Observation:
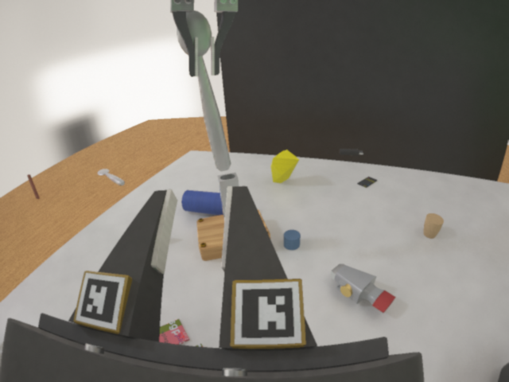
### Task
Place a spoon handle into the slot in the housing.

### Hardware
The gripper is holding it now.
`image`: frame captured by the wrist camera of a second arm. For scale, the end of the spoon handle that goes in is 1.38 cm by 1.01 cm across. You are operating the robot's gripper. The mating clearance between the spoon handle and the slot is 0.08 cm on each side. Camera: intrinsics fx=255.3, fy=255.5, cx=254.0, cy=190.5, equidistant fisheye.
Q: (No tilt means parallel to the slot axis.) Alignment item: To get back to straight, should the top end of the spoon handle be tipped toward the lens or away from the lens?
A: The top end should be tipped 4° toward the lens.
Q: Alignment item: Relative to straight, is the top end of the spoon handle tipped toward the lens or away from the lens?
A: The top end is tipped 4° away from the lens.
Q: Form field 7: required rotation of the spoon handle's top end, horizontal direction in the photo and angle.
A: Right, 6°
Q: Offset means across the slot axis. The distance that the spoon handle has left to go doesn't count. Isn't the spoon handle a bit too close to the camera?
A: Yes
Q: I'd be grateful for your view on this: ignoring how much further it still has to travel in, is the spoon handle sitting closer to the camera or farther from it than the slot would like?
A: closer
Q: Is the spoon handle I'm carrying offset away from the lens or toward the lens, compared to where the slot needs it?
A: It's offset toward the lens.
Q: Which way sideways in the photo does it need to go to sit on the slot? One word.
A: right
